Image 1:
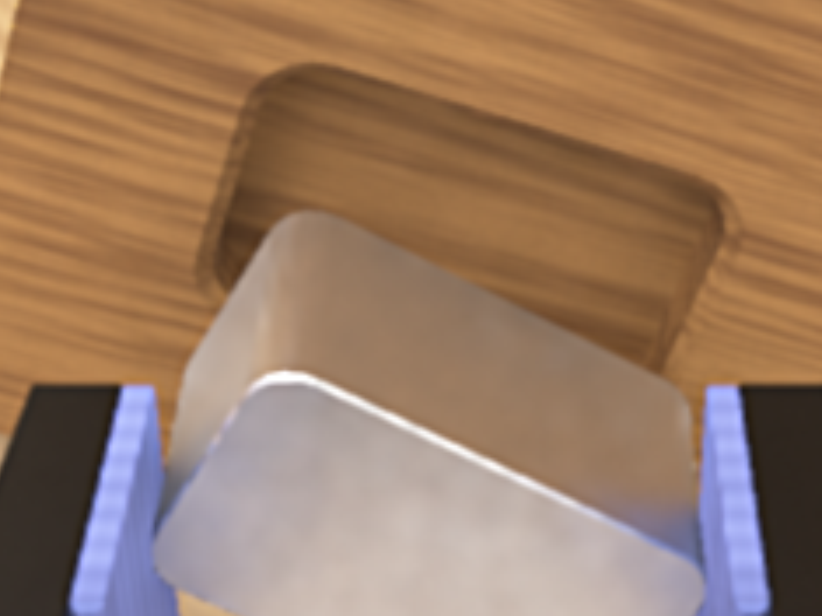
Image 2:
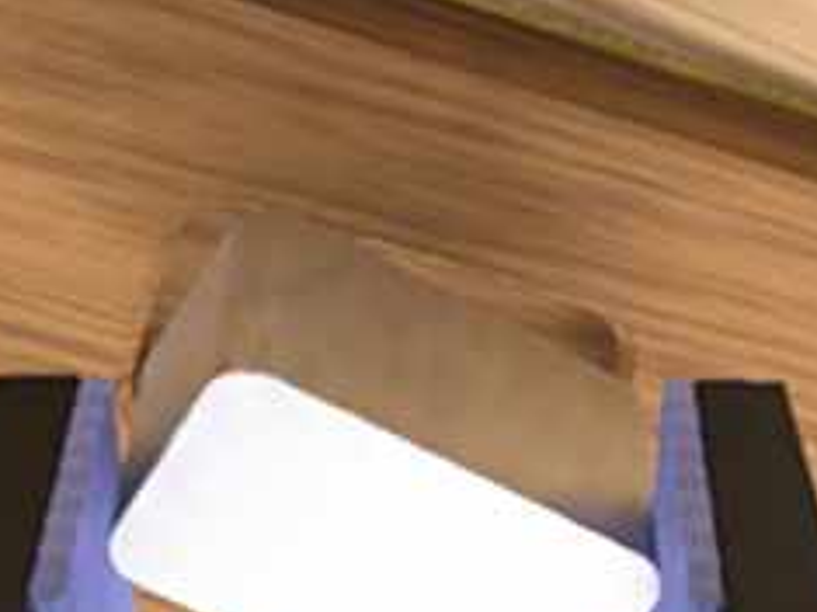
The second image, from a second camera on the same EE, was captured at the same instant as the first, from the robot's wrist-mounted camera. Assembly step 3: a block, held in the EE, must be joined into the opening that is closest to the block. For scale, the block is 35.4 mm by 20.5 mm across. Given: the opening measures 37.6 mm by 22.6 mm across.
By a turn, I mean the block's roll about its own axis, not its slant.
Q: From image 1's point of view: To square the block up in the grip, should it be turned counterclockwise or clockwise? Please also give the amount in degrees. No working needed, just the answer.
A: counterclockwise, 31 deg

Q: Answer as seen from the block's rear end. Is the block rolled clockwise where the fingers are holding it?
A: yes

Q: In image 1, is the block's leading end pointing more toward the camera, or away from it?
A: away

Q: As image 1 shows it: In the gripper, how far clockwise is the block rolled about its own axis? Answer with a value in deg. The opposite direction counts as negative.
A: 31

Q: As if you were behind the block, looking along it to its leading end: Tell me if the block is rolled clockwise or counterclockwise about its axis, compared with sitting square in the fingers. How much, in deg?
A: clockwise, 31 deg
